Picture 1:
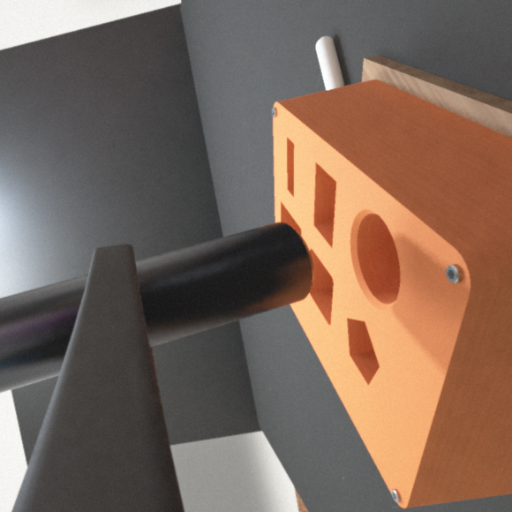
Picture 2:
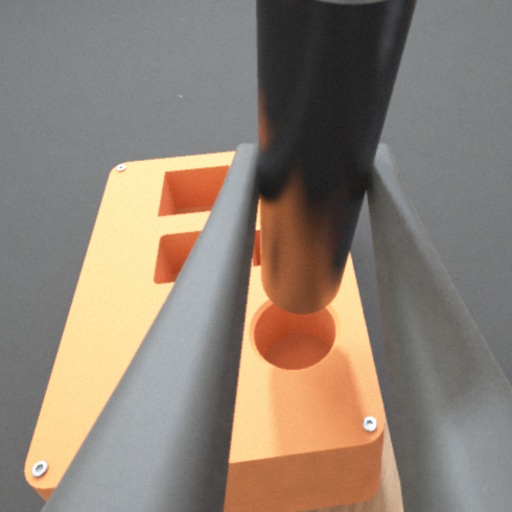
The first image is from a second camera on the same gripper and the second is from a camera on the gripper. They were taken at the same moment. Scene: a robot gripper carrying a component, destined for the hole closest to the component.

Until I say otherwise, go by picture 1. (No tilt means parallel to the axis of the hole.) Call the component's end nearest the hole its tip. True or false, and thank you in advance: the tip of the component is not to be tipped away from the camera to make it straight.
True
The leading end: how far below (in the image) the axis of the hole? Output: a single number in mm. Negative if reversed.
-5.0
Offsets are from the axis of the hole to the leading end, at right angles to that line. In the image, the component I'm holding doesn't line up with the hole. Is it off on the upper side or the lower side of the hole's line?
upper
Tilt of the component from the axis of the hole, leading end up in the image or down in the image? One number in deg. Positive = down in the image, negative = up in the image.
-5
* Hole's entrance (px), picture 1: (372, 260)
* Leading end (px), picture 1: (292, 260)
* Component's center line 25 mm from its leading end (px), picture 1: (225, 279)
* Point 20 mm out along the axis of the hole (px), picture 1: (312, 271)
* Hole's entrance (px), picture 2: (294, 328)
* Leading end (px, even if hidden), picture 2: (301, 277)
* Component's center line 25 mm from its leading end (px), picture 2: (305, 243)
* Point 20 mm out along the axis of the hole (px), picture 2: (291, 295)
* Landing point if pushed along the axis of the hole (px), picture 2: (304, 320)
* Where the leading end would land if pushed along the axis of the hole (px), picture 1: (370, 245)
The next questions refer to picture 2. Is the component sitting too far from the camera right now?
Yes
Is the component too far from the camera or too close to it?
Too far from the camera, by 2.8 mm.
